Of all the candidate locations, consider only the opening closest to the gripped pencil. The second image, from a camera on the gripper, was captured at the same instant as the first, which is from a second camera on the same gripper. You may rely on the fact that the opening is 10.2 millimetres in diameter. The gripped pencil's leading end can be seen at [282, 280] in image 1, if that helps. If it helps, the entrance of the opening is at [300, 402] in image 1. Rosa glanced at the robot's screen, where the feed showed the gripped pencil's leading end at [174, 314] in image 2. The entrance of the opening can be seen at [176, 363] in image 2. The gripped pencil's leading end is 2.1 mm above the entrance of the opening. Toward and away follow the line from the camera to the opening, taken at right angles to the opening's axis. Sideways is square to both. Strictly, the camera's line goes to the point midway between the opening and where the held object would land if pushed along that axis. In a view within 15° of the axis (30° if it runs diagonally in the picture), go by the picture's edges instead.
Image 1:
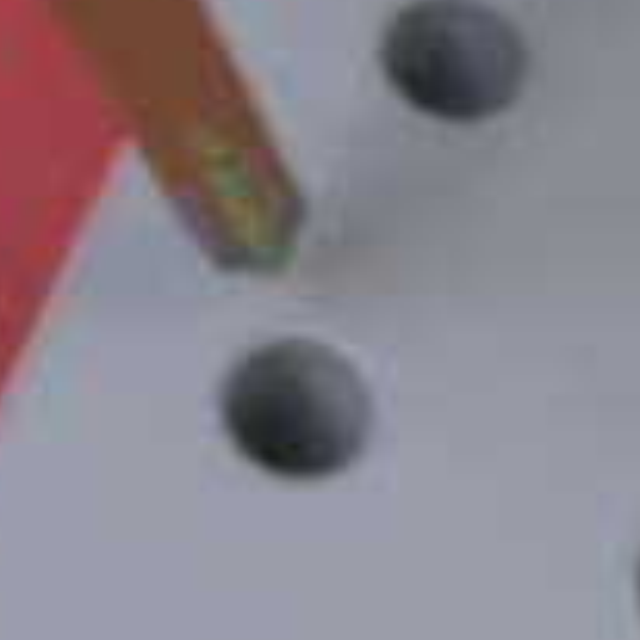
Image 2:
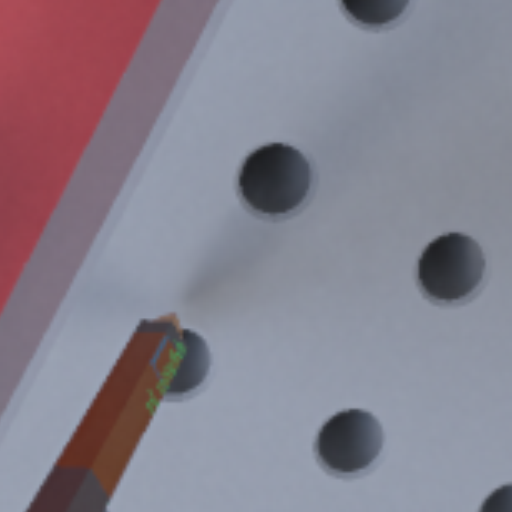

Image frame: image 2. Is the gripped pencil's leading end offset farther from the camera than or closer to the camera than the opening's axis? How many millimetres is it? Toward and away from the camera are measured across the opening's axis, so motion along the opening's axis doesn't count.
Closer, 8 mm
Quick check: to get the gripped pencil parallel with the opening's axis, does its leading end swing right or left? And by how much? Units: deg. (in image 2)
Left, 18°
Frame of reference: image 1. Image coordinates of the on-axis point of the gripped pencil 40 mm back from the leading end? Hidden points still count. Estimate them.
[149, 47]
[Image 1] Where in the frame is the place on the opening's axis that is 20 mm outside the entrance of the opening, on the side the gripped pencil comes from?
[345, 290]
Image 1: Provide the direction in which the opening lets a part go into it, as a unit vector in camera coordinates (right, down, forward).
[0.00, 0.44, 0.90]
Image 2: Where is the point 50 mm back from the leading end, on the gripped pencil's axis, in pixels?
[89, 467]
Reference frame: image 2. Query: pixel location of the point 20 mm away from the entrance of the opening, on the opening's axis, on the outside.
[197, 418]
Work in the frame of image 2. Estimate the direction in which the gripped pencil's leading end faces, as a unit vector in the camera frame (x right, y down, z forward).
[0.32, -0.31, 0.90]
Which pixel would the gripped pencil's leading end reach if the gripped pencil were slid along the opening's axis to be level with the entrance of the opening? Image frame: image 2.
[172, 309]
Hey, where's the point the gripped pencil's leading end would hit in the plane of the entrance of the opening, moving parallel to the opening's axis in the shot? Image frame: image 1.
[278, 292]
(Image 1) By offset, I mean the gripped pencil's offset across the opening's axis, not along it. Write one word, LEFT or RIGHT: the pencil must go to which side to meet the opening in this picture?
RIGHT
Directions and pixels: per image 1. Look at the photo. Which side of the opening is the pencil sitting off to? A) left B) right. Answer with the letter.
A
